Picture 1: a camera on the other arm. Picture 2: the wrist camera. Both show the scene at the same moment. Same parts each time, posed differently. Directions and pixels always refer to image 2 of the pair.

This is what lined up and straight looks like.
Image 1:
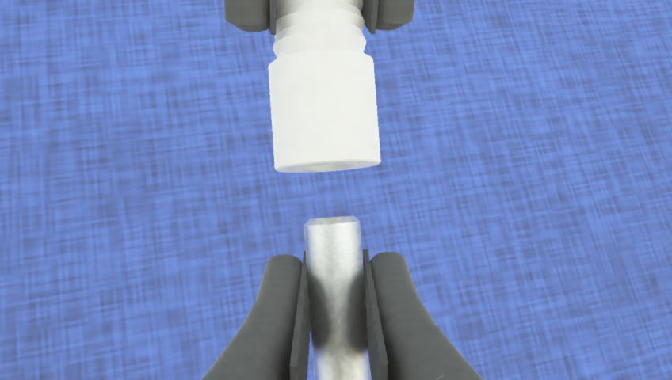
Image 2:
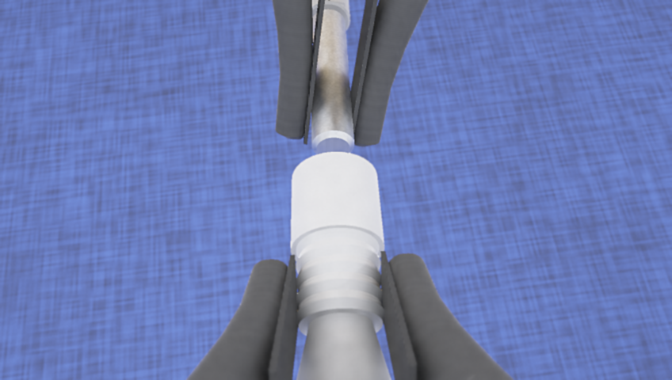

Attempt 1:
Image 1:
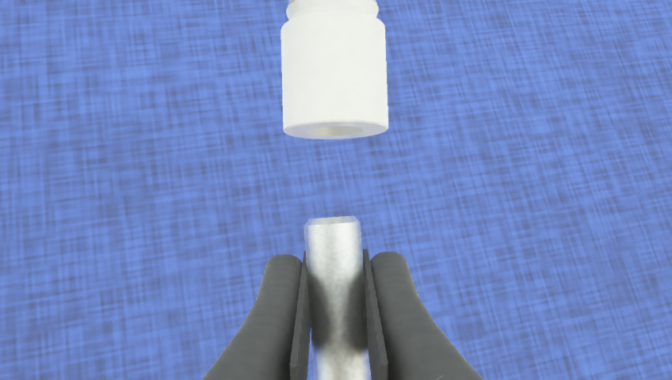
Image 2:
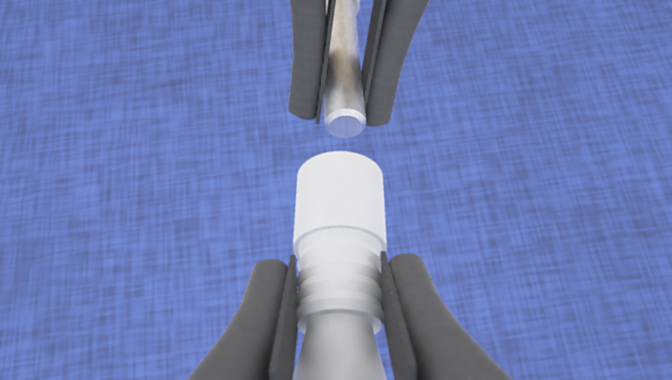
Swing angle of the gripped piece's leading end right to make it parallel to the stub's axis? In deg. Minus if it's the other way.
-2
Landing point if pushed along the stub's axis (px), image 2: (337, 127)

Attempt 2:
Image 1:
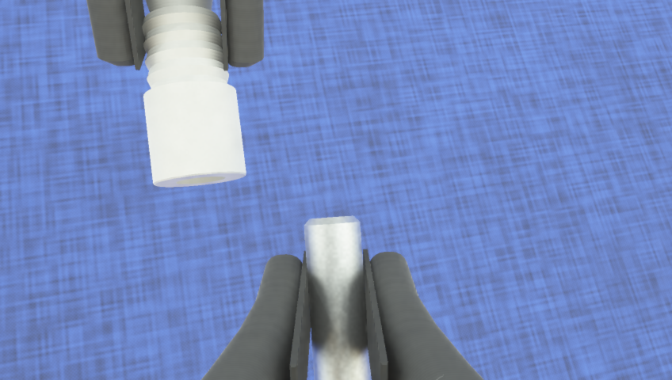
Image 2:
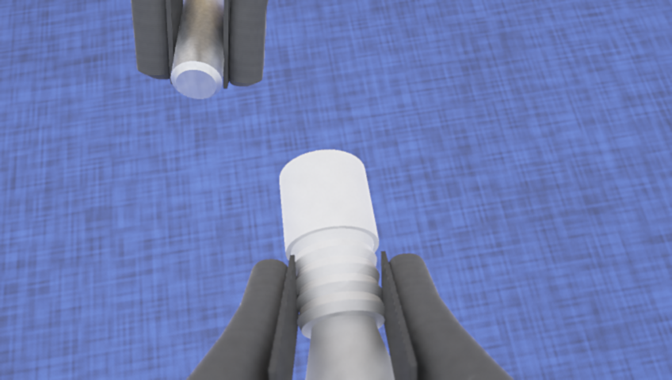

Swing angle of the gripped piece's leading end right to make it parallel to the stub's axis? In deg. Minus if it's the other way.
4
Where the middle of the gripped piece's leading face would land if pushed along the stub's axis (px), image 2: (320, 143)

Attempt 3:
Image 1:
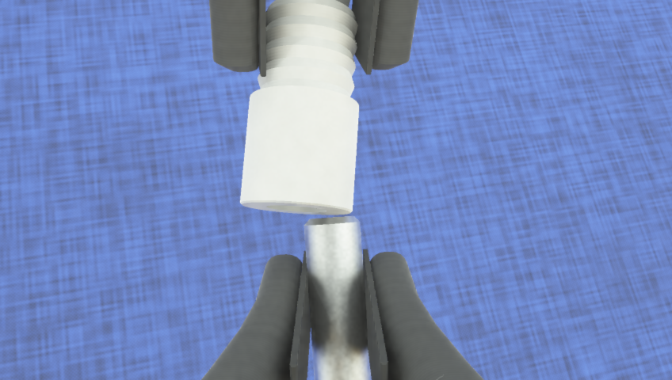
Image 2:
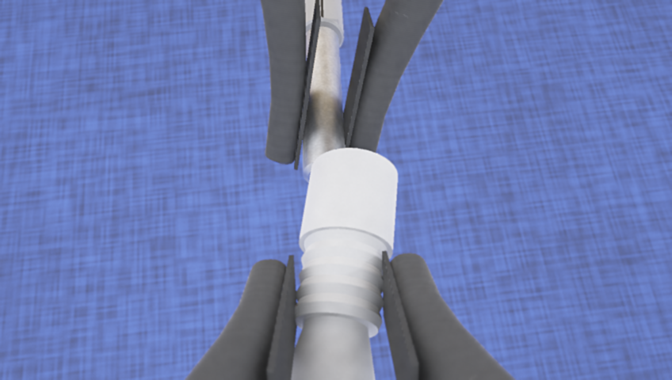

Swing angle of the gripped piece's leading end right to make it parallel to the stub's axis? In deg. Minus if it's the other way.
-9
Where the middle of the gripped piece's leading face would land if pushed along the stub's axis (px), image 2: (353, 166)

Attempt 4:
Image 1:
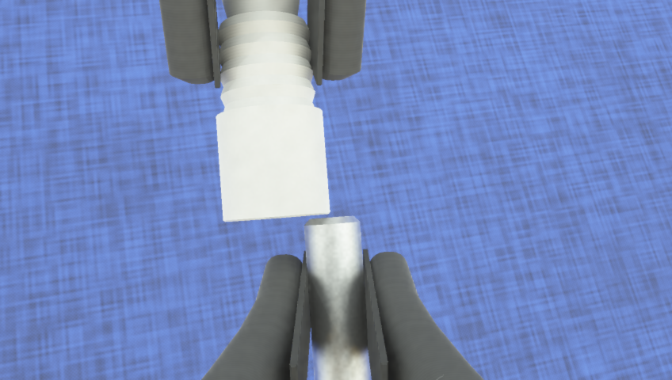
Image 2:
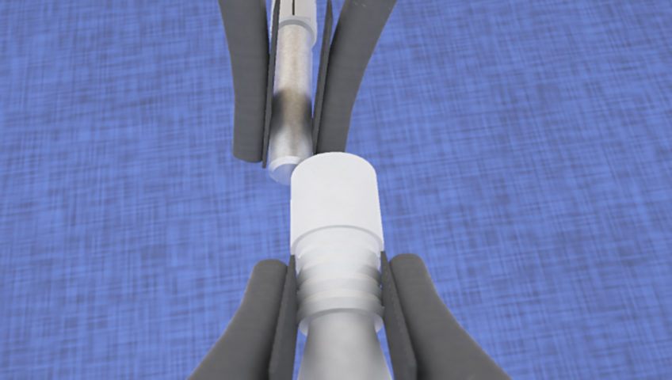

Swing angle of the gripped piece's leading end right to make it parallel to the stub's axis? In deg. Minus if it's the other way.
0
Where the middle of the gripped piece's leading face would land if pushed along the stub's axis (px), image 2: (333, 177)
